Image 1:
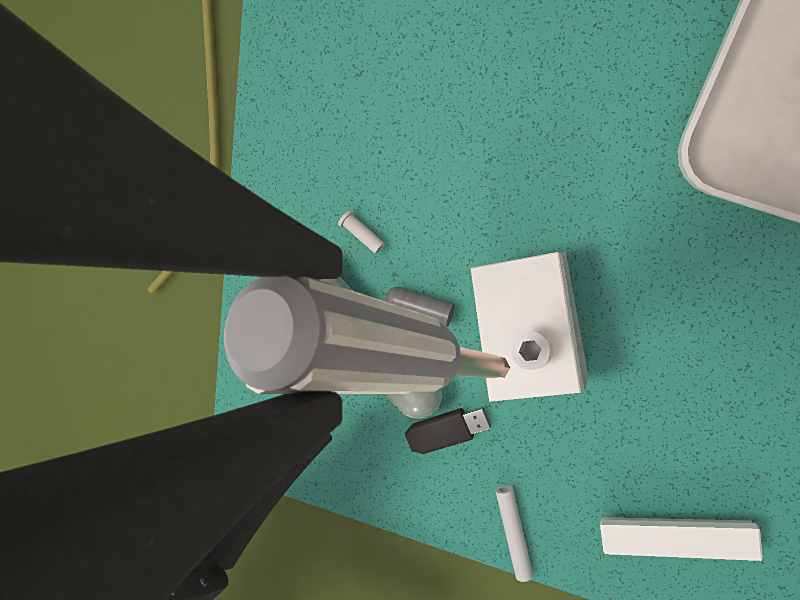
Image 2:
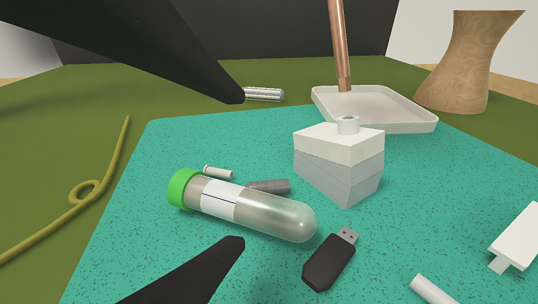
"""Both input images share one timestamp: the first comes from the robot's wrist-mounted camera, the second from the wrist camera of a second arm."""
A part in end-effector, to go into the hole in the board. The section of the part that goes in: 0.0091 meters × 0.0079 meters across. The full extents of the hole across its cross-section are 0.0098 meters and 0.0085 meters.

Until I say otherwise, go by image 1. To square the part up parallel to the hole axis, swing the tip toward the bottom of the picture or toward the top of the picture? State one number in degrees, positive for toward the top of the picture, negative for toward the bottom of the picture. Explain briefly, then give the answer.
Tip at (499, 367)
50 mm back along its center line: (459, 361)
If it were straight, that would be at (467, 373)
The difference has a component of 11.9 px toward the top of the picture
At about 3.13 px/mm, that's 11.9 / 3.13 = 3.8 mm
Its tail end leans asin(3.8 / 50) = 4° that way, so its tip points toward the bottom of the picture
Answer: 4

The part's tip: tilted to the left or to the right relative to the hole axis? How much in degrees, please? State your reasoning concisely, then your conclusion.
Tip at (499, 367)
50 mm back along its center line: (459, 361)
If it were straight, that would be at (467, 373)
The difference has a component of 7.6 px to the left
At about 3.02 px/mm, that's 7.6 / 3.02 = 2.5 mm
Its tail end leans asin(2.5 / 50) = 3° that way, so its tip points to the right
Answer: Right, 3°

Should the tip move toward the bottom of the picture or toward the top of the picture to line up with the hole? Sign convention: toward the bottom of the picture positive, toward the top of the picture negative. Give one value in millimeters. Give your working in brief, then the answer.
Tip at (499, 367), hole at (529, 350)
Gap along the axis ≈ 22.1 mm
Pushed straight in, it lands at (510, 365)
Its miss has a component of 15.3 px toward the bottom of the picture
Scale that way ≈ 2.32 px/mm
Offset = 15.3 / 2.32 = 6.6 mm
Answer: -6.6
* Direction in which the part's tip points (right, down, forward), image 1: [0.41, 0.15, 0.90]
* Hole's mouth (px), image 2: (348, 117)
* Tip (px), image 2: (345, 91)
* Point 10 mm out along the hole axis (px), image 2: (347, 105)
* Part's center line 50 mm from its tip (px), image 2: (336, 13)
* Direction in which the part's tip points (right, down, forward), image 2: [0.22, 0.92, 0.31]
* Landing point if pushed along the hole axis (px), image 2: (345, 121)

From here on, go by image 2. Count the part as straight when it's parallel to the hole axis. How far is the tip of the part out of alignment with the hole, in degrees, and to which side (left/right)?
5 degrees, right
